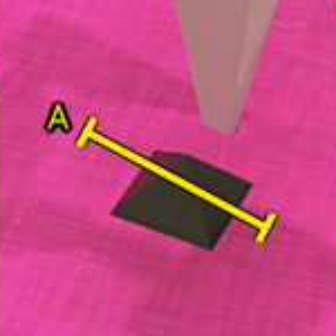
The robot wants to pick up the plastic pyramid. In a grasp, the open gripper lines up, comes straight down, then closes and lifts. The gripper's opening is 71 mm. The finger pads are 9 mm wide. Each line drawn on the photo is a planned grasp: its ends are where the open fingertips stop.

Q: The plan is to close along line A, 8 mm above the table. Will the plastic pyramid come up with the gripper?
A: No
